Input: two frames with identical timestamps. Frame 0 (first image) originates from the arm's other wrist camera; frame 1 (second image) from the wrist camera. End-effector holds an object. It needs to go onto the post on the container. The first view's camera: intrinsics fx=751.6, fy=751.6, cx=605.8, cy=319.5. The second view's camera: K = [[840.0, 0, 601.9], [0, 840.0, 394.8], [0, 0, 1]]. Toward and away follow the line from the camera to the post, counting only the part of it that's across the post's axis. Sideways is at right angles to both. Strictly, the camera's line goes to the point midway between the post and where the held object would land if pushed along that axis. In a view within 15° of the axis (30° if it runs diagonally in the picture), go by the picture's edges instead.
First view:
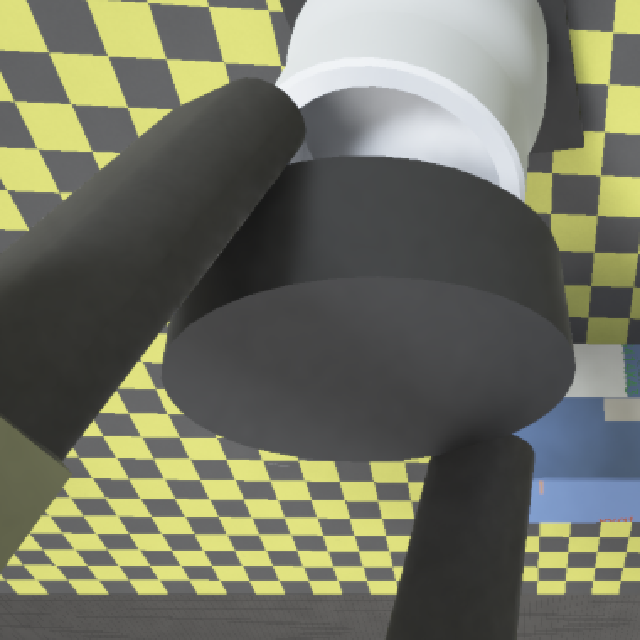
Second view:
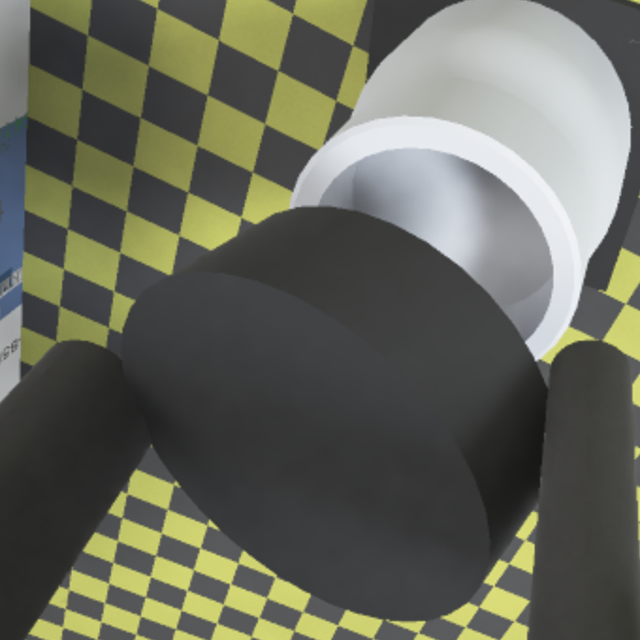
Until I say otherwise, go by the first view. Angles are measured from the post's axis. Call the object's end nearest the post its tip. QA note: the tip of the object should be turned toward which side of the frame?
Right

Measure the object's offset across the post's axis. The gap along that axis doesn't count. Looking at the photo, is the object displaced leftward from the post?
No

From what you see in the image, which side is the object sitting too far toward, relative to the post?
The right

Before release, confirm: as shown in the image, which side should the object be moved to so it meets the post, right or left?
Left

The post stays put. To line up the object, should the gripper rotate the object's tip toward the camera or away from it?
Rotate the tip 12° away from the camera.

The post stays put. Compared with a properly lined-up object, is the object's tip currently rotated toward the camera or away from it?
The tip is rotated 12° toward the camera.

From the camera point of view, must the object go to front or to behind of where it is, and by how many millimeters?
To behind, 2.8 mm

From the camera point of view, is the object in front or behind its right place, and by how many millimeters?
In front, 2.8 mm

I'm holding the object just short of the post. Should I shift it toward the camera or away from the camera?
I should shift it away from the camera.
